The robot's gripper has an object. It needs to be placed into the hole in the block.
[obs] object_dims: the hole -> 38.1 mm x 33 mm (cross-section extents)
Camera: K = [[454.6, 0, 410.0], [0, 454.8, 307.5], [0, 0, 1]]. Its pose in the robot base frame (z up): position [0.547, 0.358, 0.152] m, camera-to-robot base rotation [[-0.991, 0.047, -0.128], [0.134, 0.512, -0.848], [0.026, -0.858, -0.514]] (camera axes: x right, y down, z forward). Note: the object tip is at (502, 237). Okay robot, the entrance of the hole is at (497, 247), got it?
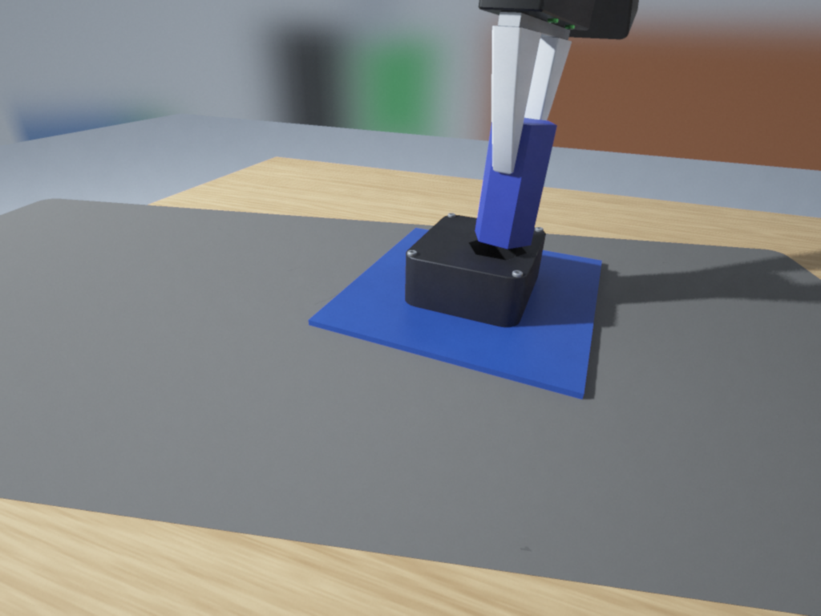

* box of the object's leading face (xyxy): [475, 228, 529, 248]
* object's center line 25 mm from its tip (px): (509, 198)
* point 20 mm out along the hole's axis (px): (501, 217)
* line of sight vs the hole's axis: 67.4°
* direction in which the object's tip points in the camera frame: [-0.08, 0.87, 0.49]
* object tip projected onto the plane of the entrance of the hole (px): (501, 246)
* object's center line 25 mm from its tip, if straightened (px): (507, 199)

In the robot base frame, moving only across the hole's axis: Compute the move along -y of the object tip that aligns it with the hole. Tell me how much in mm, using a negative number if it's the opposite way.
-1.3

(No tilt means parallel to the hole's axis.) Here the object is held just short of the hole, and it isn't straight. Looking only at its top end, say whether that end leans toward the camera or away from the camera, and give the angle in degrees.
Away from the camera, 2.2°

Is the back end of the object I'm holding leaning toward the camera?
No.

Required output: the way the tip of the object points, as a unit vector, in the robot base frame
[0.05, 0.02, -1.00]

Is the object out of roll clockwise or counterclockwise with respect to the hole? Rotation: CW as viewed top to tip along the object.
clockwise

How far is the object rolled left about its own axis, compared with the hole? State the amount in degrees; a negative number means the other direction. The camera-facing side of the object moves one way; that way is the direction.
7.6

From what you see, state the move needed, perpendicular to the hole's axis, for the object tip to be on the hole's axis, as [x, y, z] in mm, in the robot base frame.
[3.0, 1.3, 0.0]

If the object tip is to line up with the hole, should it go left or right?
left

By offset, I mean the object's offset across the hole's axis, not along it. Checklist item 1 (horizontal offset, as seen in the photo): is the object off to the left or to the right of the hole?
Right

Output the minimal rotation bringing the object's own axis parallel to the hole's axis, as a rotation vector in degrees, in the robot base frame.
[-1, 3, 0]
